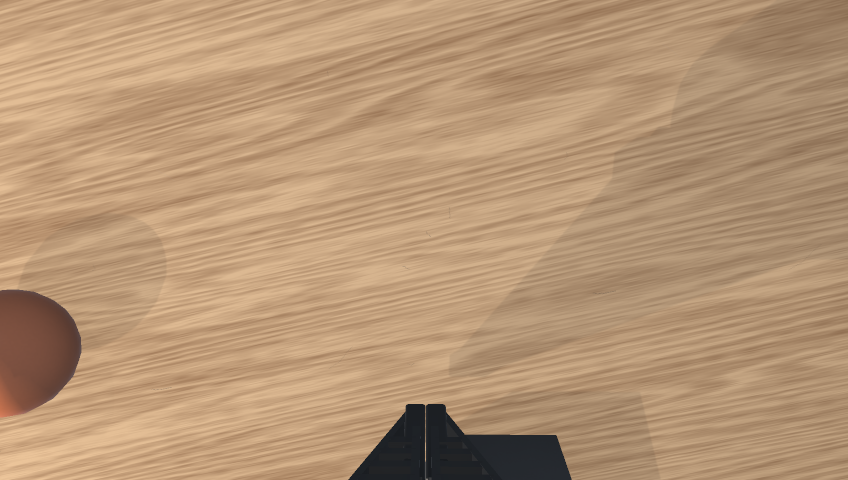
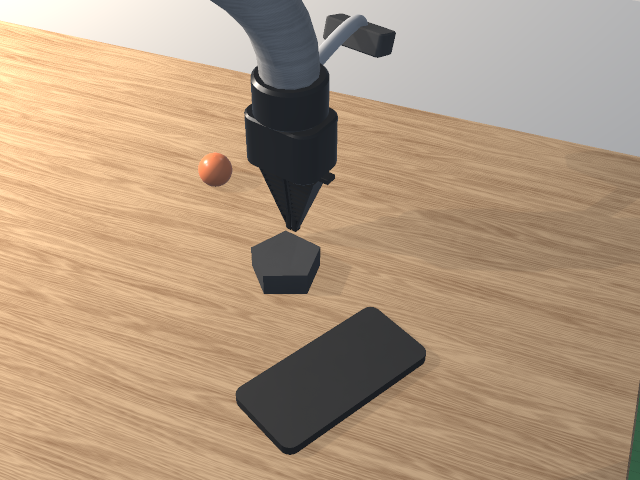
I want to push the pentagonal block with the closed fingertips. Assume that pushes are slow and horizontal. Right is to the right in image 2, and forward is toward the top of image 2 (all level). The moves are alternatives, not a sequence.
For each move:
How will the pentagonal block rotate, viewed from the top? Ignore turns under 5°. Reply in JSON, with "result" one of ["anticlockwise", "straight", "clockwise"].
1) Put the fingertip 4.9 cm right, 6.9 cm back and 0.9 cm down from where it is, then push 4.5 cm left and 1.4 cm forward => {"result": "straight"}
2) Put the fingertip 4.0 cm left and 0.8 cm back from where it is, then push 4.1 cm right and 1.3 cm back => {"result": "clockwise"}
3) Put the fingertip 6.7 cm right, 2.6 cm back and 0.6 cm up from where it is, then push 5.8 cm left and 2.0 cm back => {"result": "straight"}
